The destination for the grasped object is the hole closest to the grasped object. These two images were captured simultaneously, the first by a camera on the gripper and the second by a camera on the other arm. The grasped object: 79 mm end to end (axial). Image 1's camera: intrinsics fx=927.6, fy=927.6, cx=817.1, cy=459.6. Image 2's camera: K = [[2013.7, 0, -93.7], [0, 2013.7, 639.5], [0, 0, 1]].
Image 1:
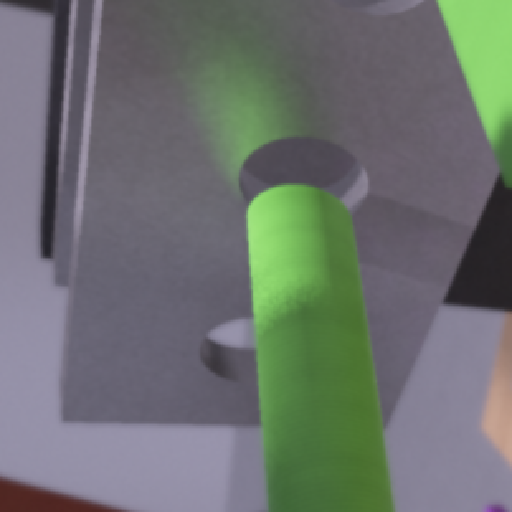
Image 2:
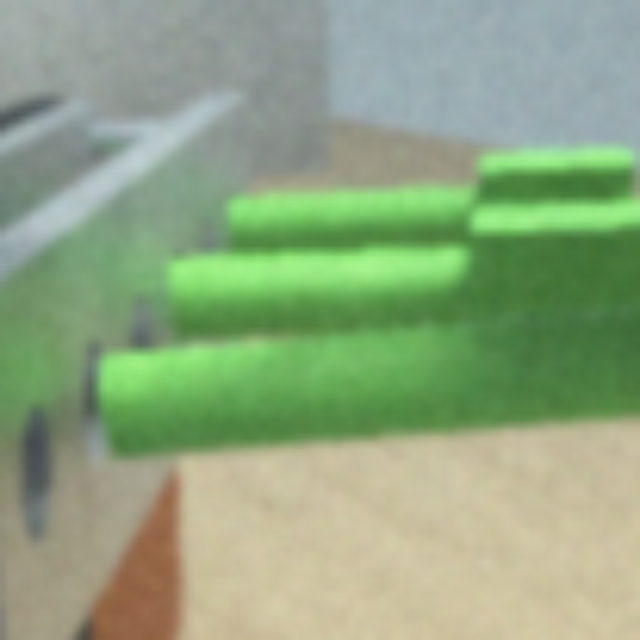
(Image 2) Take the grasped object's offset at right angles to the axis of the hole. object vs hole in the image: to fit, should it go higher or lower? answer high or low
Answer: high
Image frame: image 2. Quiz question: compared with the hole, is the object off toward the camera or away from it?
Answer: Toward it
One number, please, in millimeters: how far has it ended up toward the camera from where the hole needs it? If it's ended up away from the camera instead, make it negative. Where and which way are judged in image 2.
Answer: +3 mm
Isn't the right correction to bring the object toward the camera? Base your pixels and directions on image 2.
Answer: No
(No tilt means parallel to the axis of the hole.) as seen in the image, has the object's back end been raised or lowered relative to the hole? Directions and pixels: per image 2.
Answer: it's been raised.
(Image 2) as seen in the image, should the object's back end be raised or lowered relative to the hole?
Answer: it should be lowered.
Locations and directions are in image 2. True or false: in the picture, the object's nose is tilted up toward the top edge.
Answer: False
